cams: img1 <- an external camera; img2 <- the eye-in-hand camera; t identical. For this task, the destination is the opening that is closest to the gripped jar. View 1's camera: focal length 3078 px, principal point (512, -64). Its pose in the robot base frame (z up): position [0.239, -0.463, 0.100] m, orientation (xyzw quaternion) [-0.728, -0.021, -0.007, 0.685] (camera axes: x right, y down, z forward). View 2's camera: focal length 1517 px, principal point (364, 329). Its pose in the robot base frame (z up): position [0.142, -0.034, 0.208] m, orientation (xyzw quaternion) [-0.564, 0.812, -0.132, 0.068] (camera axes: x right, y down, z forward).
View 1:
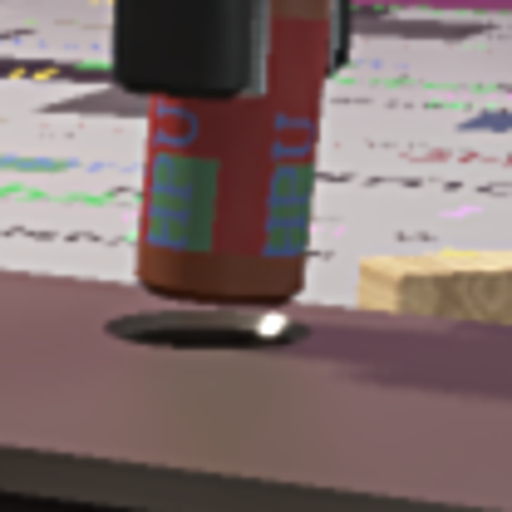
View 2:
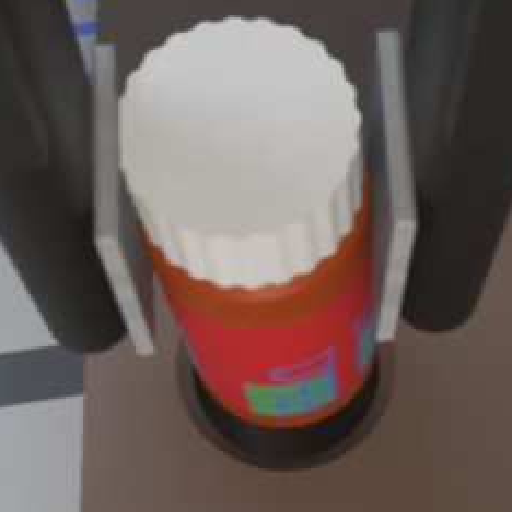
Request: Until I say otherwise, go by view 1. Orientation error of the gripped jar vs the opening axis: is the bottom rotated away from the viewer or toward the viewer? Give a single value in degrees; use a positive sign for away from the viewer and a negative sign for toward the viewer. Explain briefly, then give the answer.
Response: If it were straight, the gripped jar would be seen about 80° from end-on
It's seen about 82° from end-on
Its back end leans 82 - 80 = 2° away from the viewer, so its bottom points toward the viewer
Answer: -2

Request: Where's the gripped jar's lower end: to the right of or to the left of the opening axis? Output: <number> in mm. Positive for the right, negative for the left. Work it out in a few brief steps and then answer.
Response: Bottom at (218, 296), opening at (207, 329)
Gap along the axis ≈ 4.7 mm
Pushed straight in, it lands at (216, 330)
Its miss has a component of 8.9 px to the right
Scale that way ≈ 7.4 px/mm
Offset = 8.9 / 7.4 = 1.2 mm
Answer: +1.2
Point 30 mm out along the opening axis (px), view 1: (215, 109)
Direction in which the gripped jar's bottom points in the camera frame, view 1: [-0.10, 1.00, 0.02]
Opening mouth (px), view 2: (286, 363)
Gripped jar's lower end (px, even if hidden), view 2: (285, 343)
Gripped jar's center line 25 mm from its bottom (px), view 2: (269, 271)
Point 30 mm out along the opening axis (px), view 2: (283, 290)
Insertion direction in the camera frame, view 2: [-0.04, 0.29, 0.96]
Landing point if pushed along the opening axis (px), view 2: (286, 353)

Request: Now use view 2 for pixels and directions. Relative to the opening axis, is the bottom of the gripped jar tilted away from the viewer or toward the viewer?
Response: Toward

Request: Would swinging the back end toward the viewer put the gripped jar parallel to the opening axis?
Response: Yes

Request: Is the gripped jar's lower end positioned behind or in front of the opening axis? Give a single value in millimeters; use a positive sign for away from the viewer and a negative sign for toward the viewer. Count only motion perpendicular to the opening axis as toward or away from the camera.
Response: +1.3

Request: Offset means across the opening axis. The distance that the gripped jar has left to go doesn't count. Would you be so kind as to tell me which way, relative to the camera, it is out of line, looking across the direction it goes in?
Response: Away from the camera
